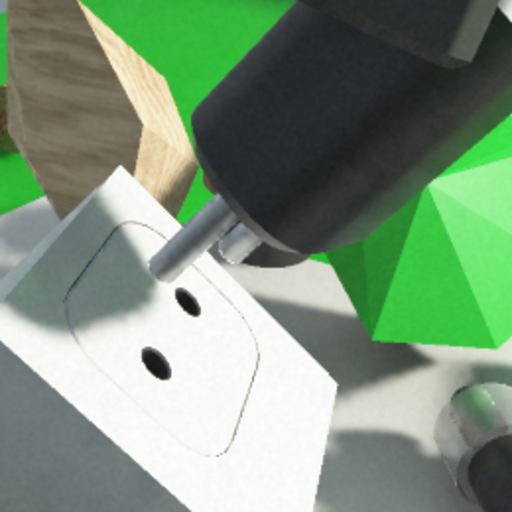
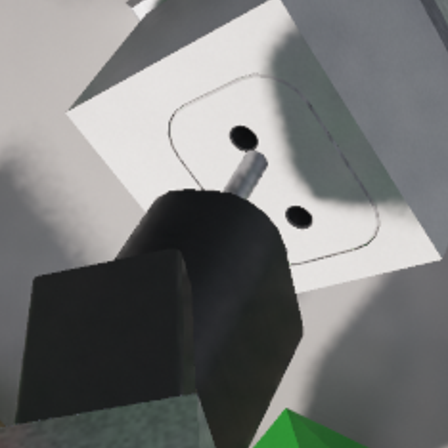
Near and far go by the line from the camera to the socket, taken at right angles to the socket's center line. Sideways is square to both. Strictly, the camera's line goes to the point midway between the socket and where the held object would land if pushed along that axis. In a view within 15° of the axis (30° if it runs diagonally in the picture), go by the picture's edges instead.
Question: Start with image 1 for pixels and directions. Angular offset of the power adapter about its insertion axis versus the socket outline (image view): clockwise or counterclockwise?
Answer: clockwise

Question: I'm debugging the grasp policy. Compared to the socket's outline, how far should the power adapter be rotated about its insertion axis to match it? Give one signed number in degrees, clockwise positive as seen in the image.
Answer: -23°

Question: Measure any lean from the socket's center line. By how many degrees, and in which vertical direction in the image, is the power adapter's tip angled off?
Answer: 3° down

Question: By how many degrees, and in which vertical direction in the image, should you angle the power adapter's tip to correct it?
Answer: 3° up

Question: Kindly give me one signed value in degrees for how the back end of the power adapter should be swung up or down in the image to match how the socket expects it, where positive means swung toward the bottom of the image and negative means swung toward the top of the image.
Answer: +3°

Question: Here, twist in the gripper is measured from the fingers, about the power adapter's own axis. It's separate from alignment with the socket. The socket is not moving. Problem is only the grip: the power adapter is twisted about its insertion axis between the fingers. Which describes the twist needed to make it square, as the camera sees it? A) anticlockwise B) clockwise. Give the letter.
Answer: B

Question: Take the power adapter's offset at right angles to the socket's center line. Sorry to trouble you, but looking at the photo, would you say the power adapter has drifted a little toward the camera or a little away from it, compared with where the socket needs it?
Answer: toward

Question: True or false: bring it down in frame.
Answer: True

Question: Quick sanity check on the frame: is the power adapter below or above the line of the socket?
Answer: Above
